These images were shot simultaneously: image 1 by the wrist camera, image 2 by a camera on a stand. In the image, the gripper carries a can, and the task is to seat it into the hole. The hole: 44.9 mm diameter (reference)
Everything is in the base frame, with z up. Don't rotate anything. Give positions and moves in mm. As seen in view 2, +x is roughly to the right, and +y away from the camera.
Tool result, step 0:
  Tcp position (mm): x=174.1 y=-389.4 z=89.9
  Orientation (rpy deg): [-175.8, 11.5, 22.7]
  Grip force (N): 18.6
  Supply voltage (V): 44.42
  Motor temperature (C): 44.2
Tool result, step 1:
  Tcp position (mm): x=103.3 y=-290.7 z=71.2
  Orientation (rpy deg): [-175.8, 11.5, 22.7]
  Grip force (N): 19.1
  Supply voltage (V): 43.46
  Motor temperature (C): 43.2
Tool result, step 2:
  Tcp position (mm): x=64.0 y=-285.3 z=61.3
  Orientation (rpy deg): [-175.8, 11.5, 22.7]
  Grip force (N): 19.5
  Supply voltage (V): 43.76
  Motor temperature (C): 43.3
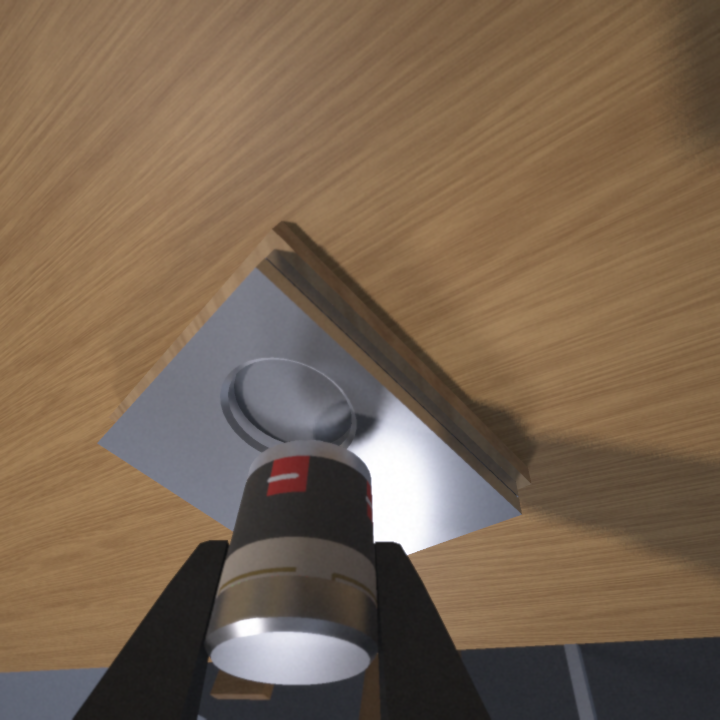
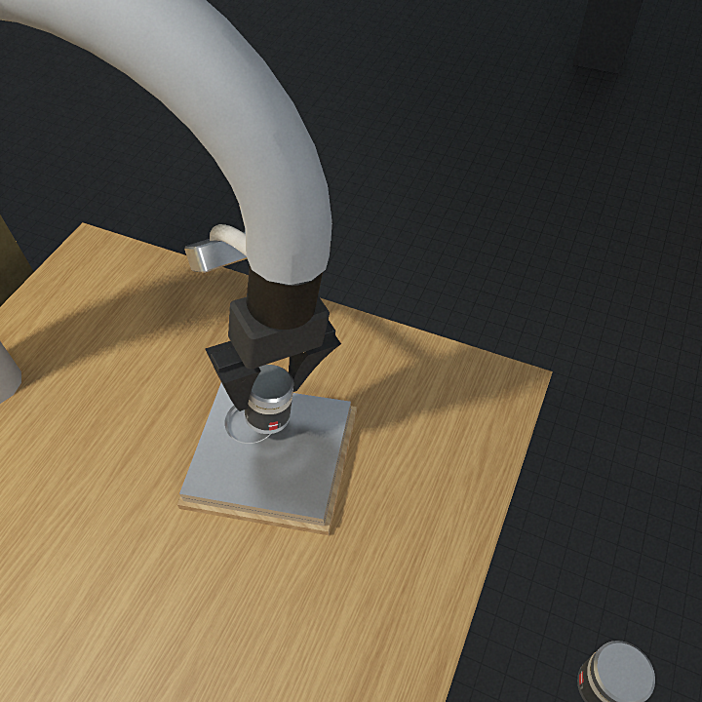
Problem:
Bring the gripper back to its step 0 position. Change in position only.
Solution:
x=110.1 y=-104.1 z=28.6
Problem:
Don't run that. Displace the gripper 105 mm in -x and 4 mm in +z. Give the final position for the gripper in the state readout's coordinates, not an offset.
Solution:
x=-41.0 y=-285.3 z=65.3
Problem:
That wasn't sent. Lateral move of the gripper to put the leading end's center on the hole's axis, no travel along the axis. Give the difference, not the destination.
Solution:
x=-16.0 y=6.6 z=0.0
